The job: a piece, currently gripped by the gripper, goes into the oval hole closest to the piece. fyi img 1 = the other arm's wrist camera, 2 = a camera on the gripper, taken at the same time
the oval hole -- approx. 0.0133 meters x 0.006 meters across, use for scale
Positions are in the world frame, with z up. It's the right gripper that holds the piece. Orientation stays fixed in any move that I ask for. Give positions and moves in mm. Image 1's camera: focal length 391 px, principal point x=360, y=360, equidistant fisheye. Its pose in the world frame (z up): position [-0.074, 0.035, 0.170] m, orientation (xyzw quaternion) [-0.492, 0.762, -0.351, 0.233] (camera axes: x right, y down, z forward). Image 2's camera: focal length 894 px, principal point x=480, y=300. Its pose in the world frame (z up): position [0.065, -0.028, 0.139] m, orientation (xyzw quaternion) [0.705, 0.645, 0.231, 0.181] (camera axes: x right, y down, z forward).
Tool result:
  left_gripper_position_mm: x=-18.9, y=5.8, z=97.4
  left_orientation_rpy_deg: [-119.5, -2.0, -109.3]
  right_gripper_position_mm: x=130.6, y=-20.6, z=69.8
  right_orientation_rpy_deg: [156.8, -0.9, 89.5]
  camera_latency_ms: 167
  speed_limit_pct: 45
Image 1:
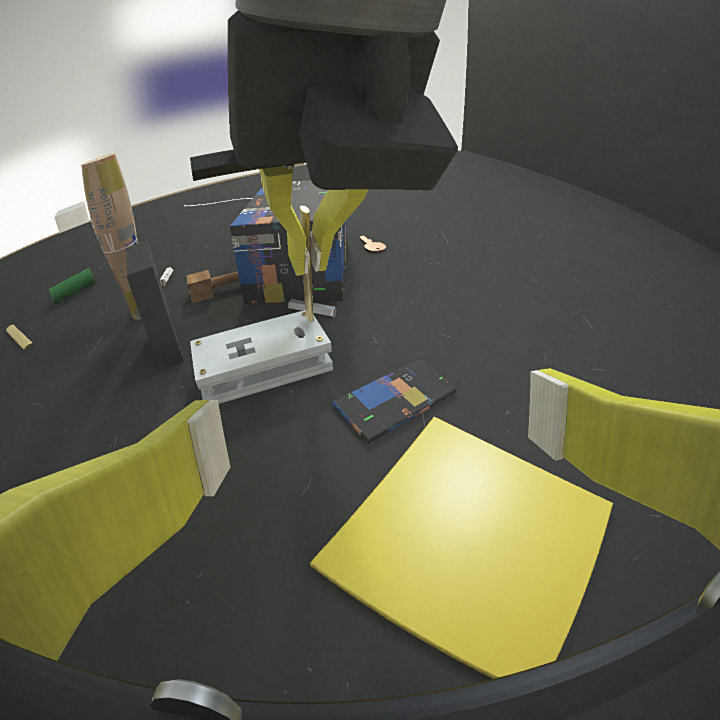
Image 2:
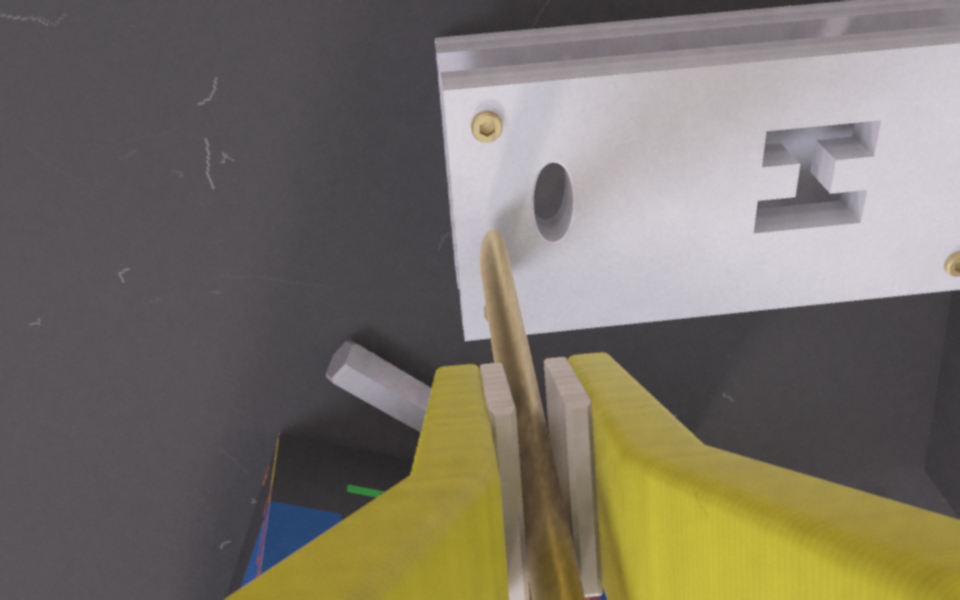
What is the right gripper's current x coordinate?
130.6
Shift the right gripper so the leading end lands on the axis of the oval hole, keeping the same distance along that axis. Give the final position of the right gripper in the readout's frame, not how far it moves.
x=123.9, y=-11.0, z=69.8
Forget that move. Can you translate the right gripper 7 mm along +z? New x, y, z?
x=130.6, y=-20.6, z=76.8
